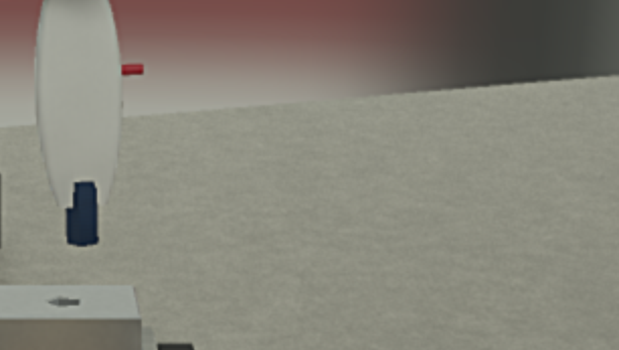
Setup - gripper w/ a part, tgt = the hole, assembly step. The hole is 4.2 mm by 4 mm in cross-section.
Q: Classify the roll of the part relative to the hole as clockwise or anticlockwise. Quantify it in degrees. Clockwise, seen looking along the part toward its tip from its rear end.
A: Unclear from this view: somewhere between 1 degree clockwise and 28 degrees anticlockwise. A closer look or another angle would help.

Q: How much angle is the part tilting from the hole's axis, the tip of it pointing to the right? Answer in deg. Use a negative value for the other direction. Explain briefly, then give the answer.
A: Tip at (83, 243)
20 mm back along its center line: (77, 68)
If it were straight, that would be at (84, 68)
The difference has a component of 6.7 px to the left
At about 9.01 px/mm, that's 6.7 / 9.01 = 0.7 mm
Its rear end leans asin(0.7 / 20) = 2° that way, so its tip points to the right
So: 2

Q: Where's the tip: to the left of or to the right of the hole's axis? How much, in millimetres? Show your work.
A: Tip at (83, 243), hole at (64, 301)
Gap along the axis ≈ 7.9 mm
Pushed straight in, it lands at (83, 309)
Its miss has a component of 18.3 px to the right
Scale that way ≈ 8.51 px/mm
Offset = 18.3 / 8.51 = 2.2 mm
So: right, 2.2 mm

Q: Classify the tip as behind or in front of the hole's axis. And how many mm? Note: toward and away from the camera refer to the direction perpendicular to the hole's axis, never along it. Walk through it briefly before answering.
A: Tip at (83, 243), hole at (64, 301)
Gap along the axis ≈ 7.9 mm
Pushed straight in, it lands at (83, 309)
Its miss has a component of 8.5 px toward the viewer
Scale that way ≈ 2.43 px/mm
Offset = 8.5 / 2.43 = 3.5 mm
So: in front, 3.5 mm

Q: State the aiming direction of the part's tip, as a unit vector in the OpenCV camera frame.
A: [0.04, 0.96, 0.27]
